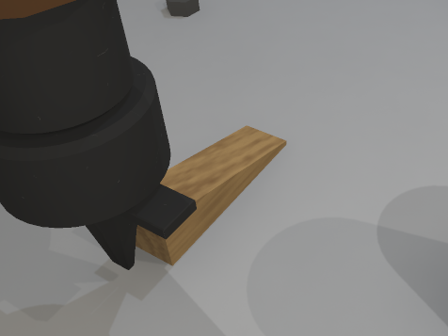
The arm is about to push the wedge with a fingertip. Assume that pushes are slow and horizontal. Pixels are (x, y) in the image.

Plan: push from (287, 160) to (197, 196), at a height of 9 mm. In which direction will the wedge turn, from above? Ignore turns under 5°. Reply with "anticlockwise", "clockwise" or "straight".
anticlockwise
